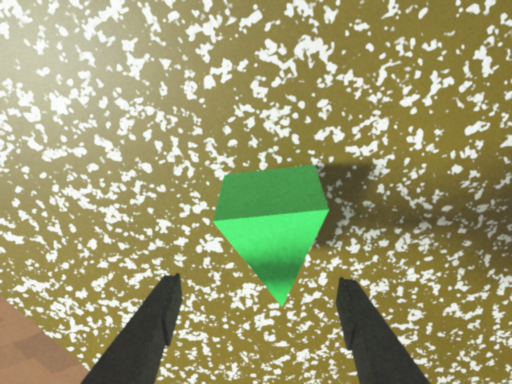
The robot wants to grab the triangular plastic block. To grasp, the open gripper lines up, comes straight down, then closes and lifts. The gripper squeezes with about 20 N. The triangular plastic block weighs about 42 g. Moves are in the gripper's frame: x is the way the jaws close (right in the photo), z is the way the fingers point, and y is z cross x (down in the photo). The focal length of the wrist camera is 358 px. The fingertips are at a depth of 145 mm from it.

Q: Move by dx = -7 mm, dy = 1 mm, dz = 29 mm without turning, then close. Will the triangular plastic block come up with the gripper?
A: Yes

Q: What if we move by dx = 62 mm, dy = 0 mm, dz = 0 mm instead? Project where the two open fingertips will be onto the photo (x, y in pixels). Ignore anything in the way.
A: (333, 289) and (490, 293)
